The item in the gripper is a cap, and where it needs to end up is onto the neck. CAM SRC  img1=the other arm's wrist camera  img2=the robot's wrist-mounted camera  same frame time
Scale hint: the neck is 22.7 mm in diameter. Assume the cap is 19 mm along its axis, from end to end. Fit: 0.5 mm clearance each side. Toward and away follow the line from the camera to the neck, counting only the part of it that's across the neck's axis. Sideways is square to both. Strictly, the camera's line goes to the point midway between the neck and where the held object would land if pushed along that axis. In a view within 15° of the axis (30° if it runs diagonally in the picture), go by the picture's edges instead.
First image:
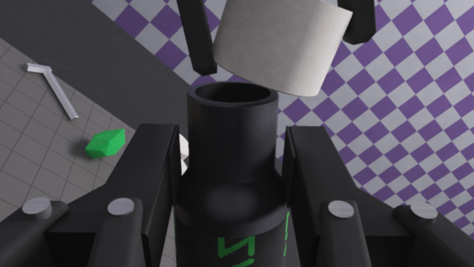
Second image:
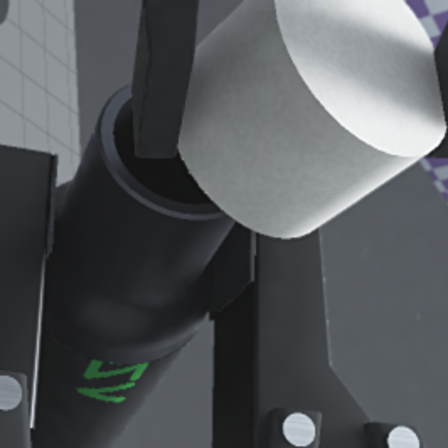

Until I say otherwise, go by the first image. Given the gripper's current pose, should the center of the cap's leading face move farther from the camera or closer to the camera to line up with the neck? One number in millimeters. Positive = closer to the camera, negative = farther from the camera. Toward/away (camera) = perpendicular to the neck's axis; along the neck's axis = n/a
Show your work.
The first image: leading end at (264, 73), neck at (232, 91)
The second image: leading end at (251, 143), neck at (181, 144)
Let g be the gap along the axis, d the offset away from the first image's camera, and s the offset to the right in the first image
s ≈ 7.3 mm
In the first image it looks 4.4 mm out along the axis: 0.96 g + 0.27 d - 0.01 s = 4.4
In the second image it looks 4.0 mm out along the axis: 0.69 g + 0.67 d + 0.26 s = 4.0
Solving: g = 5.3 mm, d = -2.3 mm
Final answer: -2.3

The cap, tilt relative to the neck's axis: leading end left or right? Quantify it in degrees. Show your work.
Leading end at (264, 73)
10 mm back along its center line: (279, 31)
If it were straight, that would be at (265, 29)
The difference has a component of 13.6 px right
At about 4.45 px/mm, that's 13.6 / 4.45 = 3.1 mm
Its back end leans asin(3.1 / 10) = 18° that way, so its leading end points left
Final answer: Left, 18°

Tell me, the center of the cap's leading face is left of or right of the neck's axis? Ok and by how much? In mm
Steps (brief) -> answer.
Leading end at (264, 73), neck at (232, 91)
Gap along the axis ≈ 5.3 mm
Pushed straight on, it lands at (263, 94)
Its miss has a component of 30.2 px right
Scale that way ≈ 4.13 px/mm
Offset = 30.2 / 4.13 = 7.3 mm
Final answer: Right, 7.3 mm

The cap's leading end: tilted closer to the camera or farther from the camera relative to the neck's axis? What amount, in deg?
Farther, 1°

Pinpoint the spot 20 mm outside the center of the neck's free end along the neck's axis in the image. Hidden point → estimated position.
(234, 5)

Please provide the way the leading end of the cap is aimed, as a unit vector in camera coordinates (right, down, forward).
[-0.32, 0.87, 0.37]

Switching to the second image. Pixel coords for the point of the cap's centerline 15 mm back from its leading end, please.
(338, 72)

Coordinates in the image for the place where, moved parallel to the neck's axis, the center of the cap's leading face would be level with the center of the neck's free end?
(235, 169)
